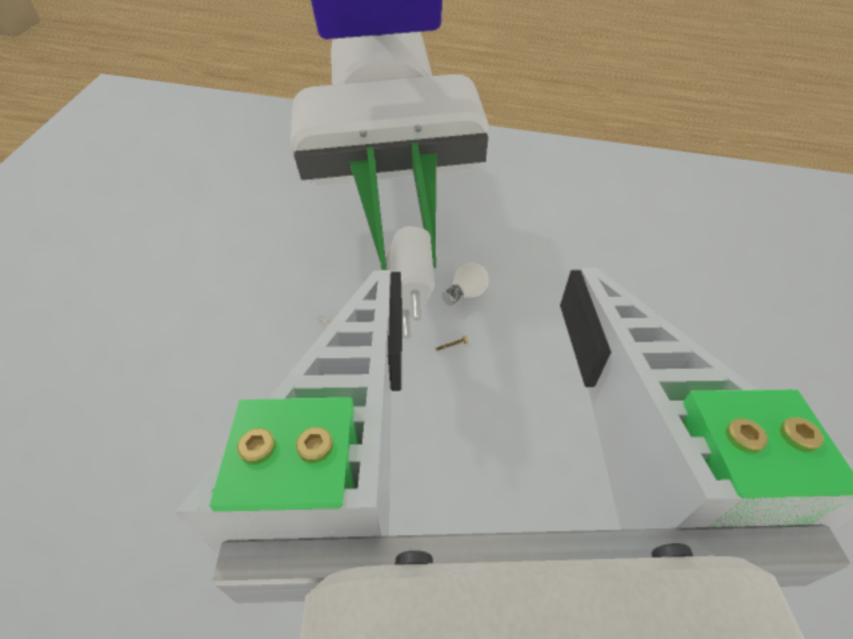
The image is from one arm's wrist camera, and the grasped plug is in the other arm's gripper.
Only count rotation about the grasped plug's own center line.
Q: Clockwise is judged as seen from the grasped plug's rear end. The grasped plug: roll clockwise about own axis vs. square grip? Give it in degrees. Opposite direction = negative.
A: -17

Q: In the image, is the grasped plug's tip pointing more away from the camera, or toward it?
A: Toward

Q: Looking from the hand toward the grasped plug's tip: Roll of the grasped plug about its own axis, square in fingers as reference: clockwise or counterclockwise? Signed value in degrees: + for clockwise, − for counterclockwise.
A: -17
